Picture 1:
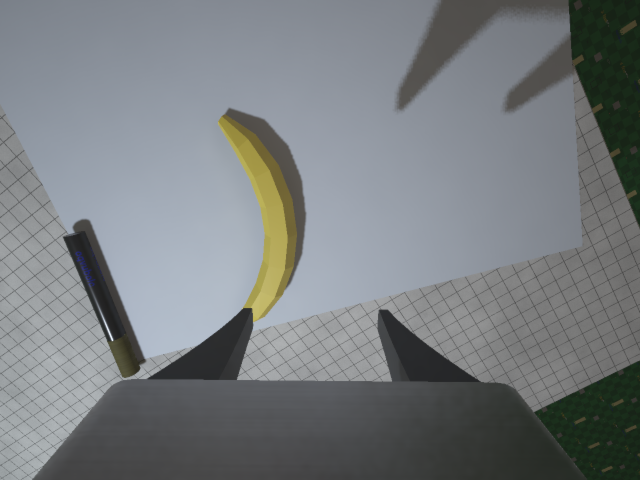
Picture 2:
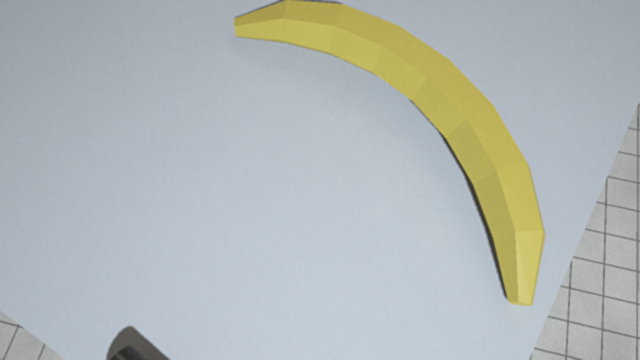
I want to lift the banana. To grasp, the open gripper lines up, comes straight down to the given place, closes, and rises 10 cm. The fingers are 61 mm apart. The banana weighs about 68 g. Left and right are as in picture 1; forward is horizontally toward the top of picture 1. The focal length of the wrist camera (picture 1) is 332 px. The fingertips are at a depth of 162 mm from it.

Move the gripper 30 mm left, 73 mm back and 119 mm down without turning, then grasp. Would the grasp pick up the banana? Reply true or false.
false

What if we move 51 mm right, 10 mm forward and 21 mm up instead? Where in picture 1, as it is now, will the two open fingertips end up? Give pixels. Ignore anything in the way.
[365, 320] and [510, 322]

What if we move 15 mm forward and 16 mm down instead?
[257, 276] and [373, 277]
